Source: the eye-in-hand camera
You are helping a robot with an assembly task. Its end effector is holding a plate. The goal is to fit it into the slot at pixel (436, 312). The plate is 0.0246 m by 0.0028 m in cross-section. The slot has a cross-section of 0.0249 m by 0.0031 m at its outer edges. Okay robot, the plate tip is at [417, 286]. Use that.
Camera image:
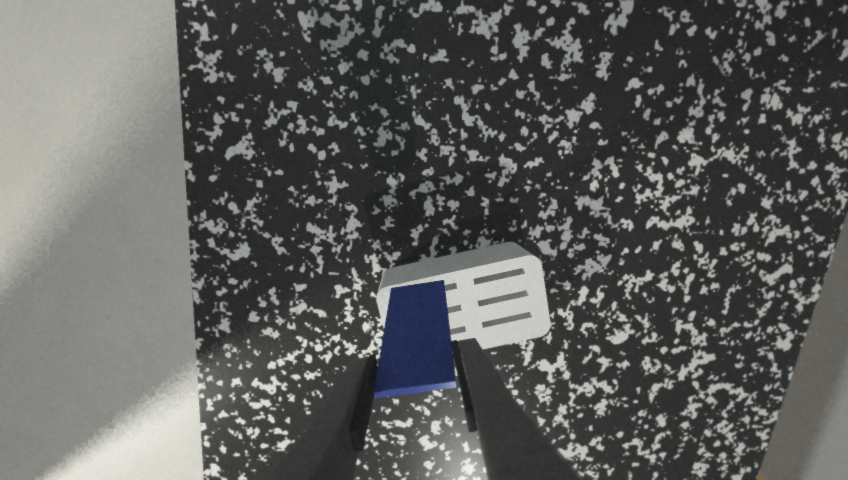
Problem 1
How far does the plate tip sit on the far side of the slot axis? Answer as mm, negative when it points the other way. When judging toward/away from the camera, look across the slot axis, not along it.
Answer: -16.9
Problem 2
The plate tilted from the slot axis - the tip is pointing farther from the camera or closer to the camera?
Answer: closer
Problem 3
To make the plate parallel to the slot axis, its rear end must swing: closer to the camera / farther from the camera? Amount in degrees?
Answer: 11.4° closer
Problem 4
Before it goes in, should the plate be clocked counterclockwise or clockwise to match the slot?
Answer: counterclockwise
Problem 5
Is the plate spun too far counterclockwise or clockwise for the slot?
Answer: Clockwise
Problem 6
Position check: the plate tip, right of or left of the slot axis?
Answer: left
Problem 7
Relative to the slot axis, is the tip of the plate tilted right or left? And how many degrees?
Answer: 3.2° right
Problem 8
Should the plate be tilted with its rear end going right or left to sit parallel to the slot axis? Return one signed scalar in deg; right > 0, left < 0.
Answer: +3.2
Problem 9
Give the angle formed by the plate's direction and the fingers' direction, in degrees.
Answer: 12.6
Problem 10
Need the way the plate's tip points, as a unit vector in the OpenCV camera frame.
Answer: [0.00, -0.40, 0.92]
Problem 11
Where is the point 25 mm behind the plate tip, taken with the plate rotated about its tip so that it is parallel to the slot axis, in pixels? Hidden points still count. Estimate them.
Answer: [419, 308]
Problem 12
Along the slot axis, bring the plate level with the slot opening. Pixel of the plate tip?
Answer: [417, 281]
